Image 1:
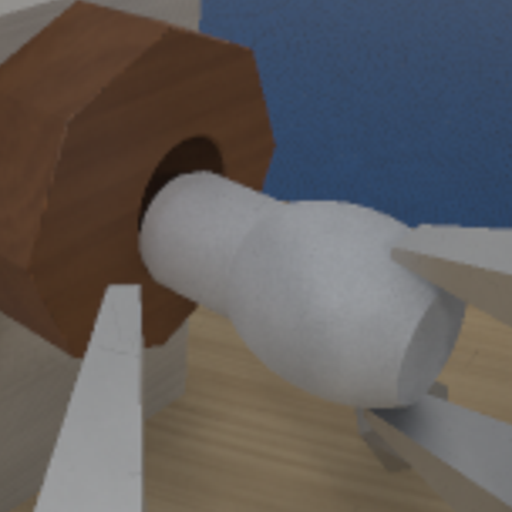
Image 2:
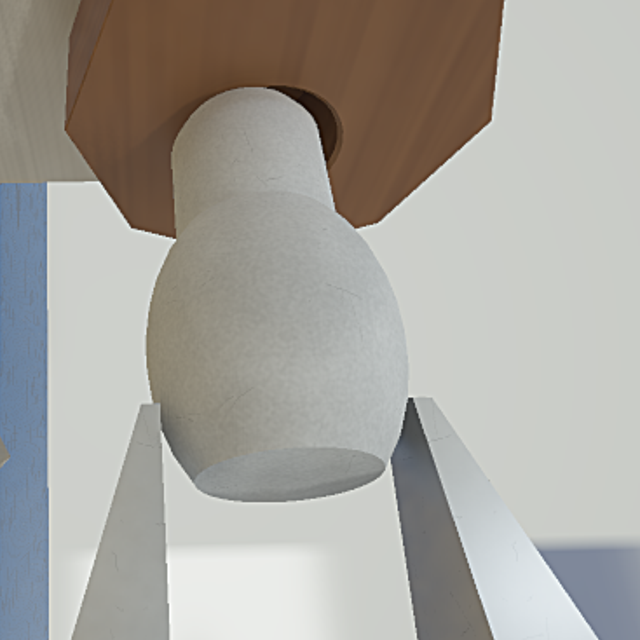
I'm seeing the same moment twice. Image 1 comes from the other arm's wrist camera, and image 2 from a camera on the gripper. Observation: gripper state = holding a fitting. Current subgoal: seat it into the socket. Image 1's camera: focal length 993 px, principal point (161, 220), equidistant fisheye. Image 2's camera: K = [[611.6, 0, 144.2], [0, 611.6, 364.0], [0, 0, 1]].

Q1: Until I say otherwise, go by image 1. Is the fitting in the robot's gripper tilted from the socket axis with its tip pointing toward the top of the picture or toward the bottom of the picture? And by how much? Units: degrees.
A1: 0°
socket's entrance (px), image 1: (185, 198)
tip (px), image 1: (175, 223)
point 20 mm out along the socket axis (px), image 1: (246, 226)
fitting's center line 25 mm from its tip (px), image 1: (252, 259)
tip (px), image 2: (242, 140)
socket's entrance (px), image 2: (262, 152)
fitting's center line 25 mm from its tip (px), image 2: (254, 230)
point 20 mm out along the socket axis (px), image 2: (272, 222)
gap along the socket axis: 0.7 mm
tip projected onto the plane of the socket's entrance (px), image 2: (241, 137)
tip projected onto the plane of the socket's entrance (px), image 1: (173, 222)
